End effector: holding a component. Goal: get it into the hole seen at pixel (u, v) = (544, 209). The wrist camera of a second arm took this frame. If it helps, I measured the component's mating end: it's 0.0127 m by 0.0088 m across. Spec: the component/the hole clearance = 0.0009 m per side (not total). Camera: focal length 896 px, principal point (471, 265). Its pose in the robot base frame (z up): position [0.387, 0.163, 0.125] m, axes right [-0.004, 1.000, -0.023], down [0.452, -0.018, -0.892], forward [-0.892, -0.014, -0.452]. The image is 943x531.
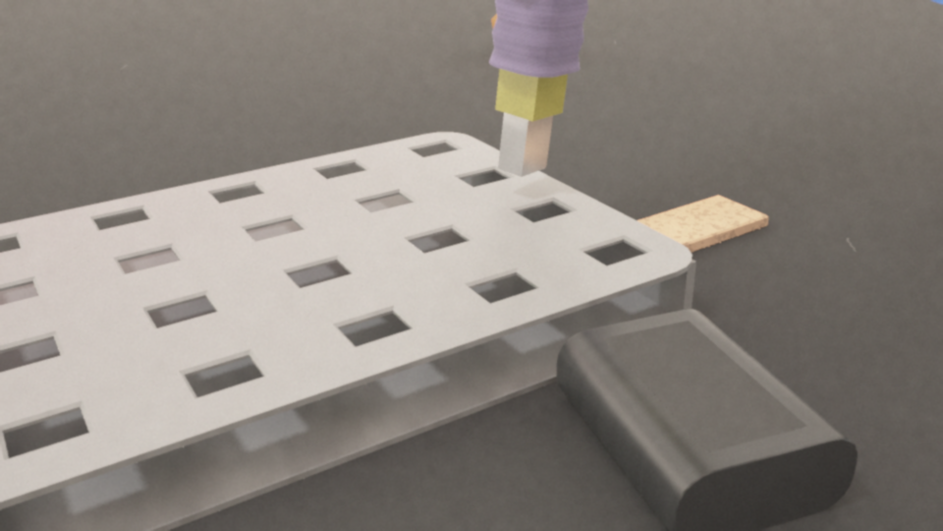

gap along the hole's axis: 8.2 mm
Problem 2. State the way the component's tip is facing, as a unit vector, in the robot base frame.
[0.01, -0.11, -0.99]
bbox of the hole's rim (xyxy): [513, 198, 574, 221]
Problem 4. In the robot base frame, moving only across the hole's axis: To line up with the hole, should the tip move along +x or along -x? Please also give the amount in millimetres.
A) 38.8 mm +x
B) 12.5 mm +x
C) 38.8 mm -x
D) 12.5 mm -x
B
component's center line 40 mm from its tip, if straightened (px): (522, 35)
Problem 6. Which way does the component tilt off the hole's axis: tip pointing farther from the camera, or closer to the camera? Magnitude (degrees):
closer, 1°
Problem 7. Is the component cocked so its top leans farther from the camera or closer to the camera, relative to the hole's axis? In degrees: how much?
farther, 1°
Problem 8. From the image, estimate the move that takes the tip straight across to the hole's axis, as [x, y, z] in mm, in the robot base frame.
[12.5, 5.9, 0.0]
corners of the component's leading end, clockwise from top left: (499, 169), (522, 160), (544, 168), (521, 177)
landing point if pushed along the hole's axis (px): (522, 193)
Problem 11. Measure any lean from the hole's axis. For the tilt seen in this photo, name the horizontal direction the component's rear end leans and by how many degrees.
Right, 6°
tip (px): (522, 168)
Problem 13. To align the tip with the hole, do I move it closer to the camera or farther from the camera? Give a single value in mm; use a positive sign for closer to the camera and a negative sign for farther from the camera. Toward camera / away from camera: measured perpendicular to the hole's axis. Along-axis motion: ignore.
12.1
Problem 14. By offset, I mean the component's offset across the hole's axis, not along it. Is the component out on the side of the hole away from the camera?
Yes
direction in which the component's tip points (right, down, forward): [-0.09, 0.89, 0.44]
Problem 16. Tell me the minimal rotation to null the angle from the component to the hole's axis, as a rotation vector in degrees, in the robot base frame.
[7, 1, 0]
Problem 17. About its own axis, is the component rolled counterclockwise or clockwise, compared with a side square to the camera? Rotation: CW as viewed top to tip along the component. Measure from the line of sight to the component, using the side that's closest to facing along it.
clockwise
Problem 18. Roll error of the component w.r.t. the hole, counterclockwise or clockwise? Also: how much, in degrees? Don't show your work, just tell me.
counterclockwise, 19°
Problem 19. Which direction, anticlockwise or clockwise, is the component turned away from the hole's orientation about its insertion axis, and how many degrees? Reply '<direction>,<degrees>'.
anticlockwise,19
